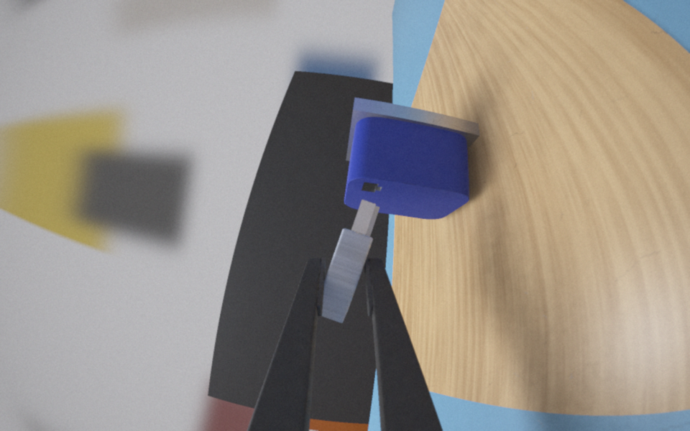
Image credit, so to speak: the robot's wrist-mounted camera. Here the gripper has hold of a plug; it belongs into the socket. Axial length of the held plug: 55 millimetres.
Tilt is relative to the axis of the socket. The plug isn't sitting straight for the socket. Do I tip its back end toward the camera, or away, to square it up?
Toward
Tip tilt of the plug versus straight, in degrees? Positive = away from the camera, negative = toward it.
-5°
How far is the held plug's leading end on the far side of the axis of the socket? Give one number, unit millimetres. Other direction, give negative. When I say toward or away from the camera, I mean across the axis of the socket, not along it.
-2.1
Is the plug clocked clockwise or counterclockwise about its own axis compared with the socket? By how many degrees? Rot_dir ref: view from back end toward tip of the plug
4 degrees counterclockwise
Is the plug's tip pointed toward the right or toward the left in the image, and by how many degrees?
Toward the right, 12°
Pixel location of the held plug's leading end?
(368, 204)
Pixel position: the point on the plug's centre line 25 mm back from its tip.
(350, 254)
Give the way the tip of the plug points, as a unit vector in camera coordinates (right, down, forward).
[0.33, -0.93, 0.15]
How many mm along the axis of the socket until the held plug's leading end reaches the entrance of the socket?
9.4 mm
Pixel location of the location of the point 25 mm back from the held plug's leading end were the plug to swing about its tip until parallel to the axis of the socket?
(362, 256)
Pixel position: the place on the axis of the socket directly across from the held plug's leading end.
(367, 205)
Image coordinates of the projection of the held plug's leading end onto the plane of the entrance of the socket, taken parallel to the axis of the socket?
(370, 185)
